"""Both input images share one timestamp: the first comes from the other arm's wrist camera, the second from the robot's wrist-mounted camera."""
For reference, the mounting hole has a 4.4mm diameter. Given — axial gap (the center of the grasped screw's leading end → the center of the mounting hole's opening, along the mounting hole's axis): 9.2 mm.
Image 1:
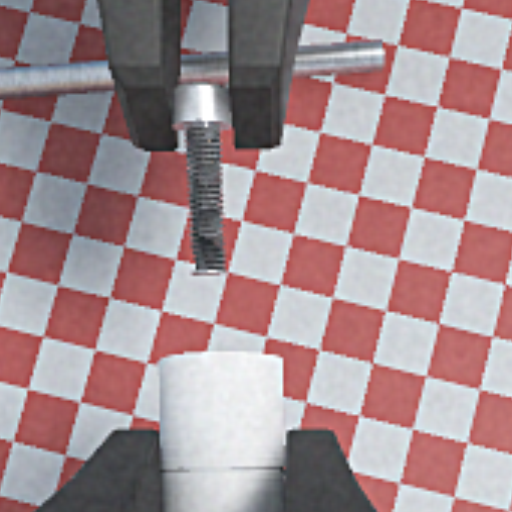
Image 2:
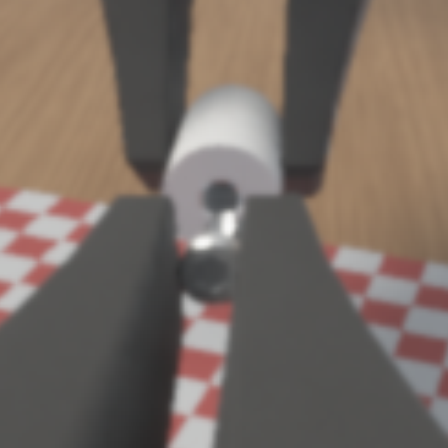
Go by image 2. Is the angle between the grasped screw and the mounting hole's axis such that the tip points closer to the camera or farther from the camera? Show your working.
If it were straight, the grasped screw would be seen about 23° from end-on
It's seen about 13° from end-on
Its back end leans 23 - 13 = 10° closer to the camera, so its tip points farther from the camera
So: Farther
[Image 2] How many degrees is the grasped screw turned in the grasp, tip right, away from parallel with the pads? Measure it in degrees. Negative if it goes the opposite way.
-1
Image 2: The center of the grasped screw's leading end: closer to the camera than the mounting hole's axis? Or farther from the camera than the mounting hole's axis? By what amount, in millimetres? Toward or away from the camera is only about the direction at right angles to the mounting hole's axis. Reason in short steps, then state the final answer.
Image 2: tip at (225, 230), mounting hole at (220, 199)
Image 1: tip at (208, 274), mounting hole at (221, 361)
Let g be the gap along the axis, d the offset away from image 2's camera, and s the offset to the right in image 2
s ≈ 1.0 mm
In image 2 it looks 3.0 mm out along the axis: 0.37 g + 0.93 d - 0.01 s = 3.0
In image 1 it looks 9.1 mm out along the axis: 0.99 g - 0.14 d - 0.04 s = 9.1
Solving: g = 9.2 mm, d = -0.4 mm
So: Closer, 0.4 mm
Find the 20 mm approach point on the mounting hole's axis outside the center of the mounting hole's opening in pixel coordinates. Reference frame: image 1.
(216, 174)
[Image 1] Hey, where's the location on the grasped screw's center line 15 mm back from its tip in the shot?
(202, 125)
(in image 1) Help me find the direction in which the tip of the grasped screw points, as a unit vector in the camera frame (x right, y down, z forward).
[0.02, 0.98, 0.17]
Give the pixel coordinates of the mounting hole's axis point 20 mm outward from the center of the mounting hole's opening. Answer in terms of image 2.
(206, 277)
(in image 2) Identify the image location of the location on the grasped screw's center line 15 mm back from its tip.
(214, 264)
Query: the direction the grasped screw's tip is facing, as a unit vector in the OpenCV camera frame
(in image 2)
[-0.01, -0.23, 0.97]
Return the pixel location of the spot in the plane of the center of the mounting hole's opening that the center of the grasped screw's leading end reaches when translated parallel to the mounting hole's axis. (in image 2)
(230, 197)
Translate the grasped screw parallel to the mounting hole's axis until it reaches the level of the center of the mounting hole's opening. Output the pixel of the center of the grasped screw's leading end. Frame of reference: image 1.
(210, 361)
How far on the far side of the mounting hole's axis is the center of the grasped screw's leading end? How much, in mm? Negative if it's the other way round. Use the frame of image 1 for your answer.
-0.2
